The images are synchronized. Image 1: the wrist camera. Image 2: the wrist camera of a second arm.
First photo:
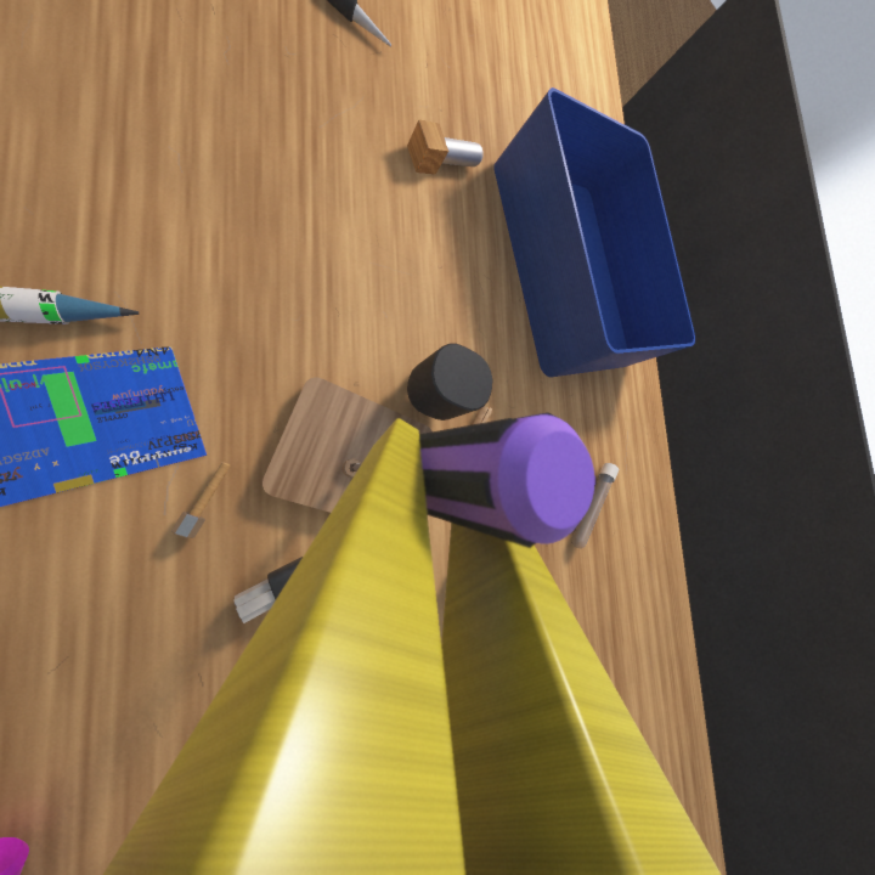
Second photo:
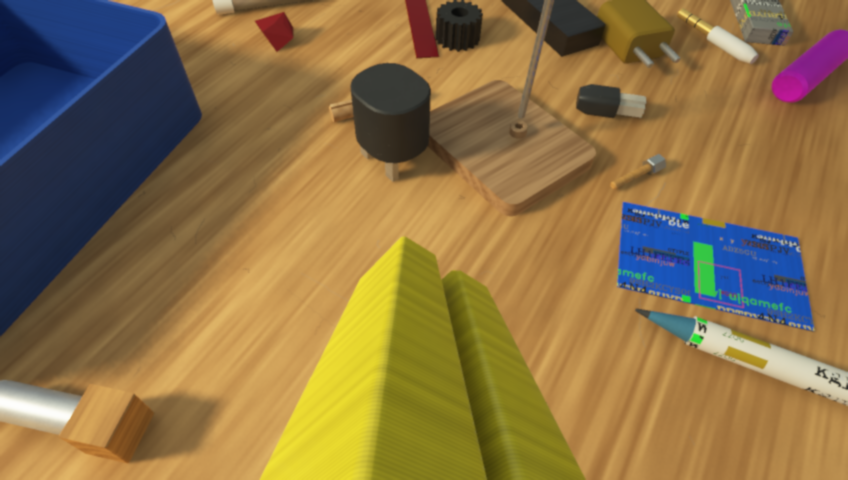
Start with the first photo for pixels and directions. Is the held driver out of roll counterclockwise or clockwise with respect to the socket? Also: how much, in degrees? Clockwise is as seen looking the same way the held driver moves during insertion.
Unclear from this view: somewhere between 29° clockwise and 9° counterclockwise. A closer look or another angle would help.
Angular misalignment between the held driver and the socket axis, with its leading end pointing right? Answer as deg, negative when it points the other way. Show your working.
Leading end at (356, 467)
50 mm back along its center line: (389, 469)
If it were straight, that would be at (390, 461)
The difference has a component of 1.4 px left
At about 2.45 px/mm, that's 1.4 / 2.45 = 0.6 mm
Its back end leans asin(0.6 / 50) = 1° that way, so its leading end points right
Answer: 1
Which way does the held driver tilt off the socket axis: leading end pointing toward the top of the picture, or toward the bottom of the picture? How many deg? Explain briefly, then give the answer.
Leading end at (356, 467)
50 mm back along its center line: (389, 469)
If it were straight, that would be at (390, 461)
The difference has a component of 7.3 px toward the bottom of the picture
At about 2.6 px/mm, that's 7.3 / 2.6 = 2.8 mm
Its back end leans asin(2.8 / 50) = 3° that way, so its leading end points toward the top of the picture
Answer: 3° up
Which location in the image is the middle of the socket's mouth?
(353, 467)
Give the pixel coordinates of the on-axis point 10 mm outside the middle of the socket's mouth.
(358, 467)
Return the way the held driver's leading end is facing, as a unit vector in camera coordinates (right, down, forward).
[-0.47, 0.07, 0.88]
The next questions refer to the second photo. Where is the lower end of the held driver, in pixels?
(521, 116)
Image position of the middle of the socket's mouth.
(519, 125)
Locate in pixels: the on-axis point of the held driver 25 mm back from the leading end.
(530, 76)
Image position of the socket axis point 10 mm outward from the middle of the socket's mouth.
(522, 111)
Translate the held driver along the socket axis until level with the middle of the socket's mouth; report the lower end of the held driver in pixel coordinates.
(519, 125)
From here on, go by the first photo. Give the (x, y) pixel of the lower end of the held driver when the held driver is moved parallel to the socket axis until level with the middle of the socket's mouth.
(353, 467)
